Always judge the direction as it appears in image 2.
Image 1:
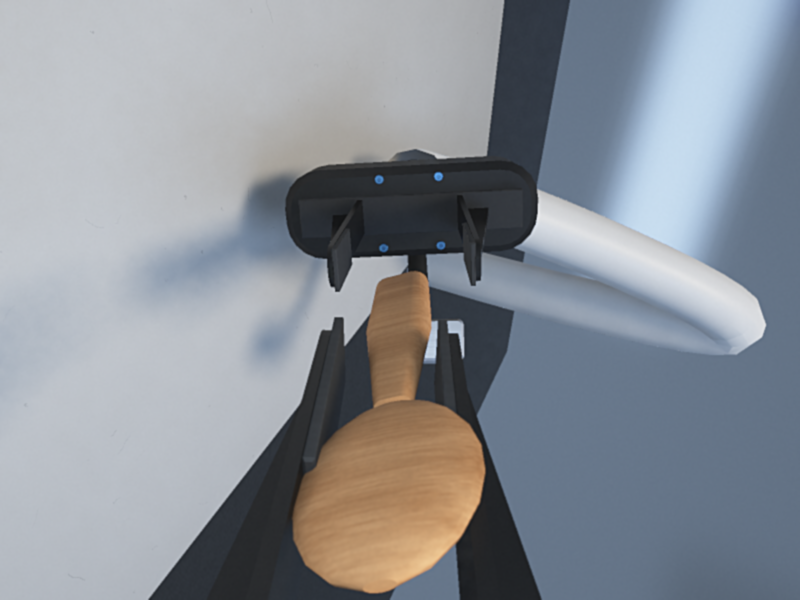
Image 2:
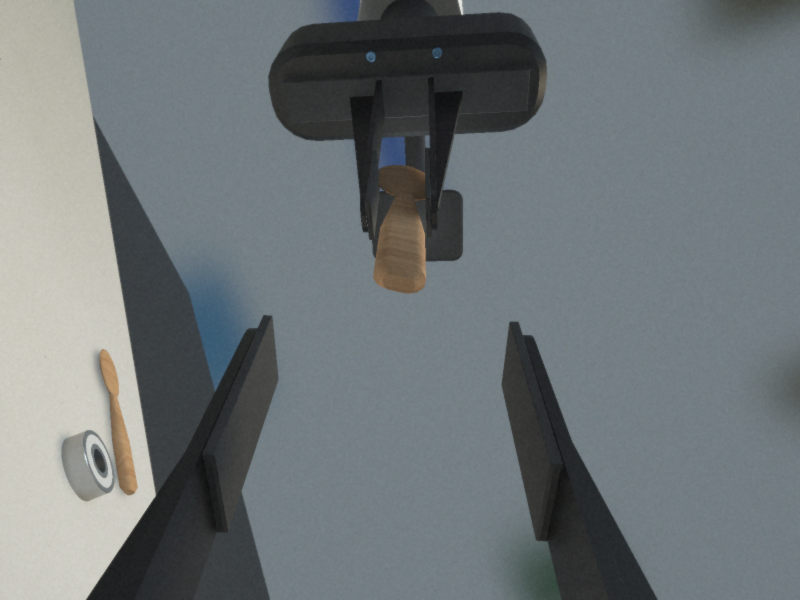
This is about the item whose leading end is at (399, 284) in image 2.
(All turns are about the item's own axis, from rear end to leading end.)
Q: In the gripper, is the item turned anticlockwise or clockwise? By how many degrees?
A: 16° clockwise
